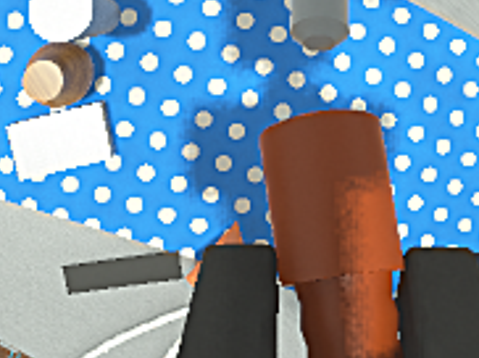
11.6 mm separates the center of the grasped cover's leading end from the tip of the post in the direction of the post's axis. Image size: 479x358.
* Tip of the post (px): (319, 43)
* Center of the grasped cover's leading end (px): (319, 128)
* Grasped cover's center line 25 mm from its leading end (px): (350, 328)
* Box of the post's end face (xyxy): [303, 35, 336, 51]
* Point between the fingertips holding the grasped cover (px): (338, 278)
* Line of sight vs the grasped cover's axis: 74°
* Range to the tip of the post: 8.2 cm
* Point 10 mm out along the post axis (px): (319, 111)
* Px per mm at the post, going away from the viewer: 4.0
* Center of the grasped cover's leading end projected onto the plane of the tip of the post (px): (319, 49)

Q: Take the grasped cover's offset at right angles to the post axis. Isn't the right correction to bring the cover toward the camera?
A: Yes

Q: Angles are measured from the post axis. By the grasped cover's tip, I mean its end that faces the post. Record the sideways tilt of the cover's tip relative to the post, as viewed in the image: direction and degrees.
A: Left, 9°

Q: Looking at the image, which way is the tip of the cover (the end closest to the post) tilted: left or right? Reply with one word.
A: left

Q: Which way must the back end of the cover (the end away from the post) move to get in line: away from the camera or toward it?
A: Toward it

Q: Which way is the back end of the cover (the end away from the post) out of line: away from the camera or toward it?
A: Away from the camera
